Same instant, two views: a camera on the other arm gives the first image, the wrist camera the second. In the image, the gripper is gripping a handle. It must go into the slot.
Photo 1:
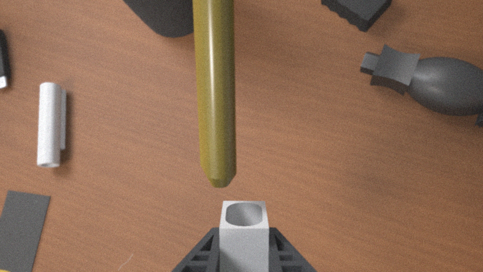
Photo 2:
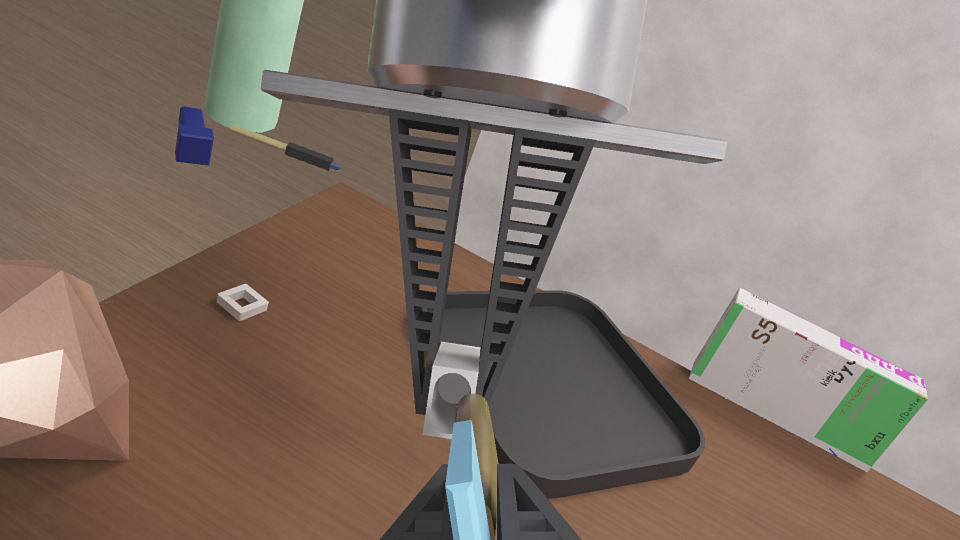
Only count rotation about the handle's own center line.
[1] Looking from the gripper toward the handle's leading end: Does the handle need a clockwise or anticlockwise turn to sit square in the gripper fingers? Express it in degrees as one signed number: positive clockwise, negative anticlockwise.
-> 9
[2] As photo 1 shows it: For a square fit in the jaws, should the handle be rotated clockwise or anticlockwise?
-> clockwise
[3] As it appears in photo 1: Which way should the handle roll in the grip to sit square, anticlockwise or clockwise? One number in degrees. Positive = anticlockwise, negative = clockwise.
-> -9
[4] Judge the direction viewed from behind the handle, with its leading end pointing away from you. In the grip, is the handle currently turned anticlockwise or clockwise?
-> anticlockwise
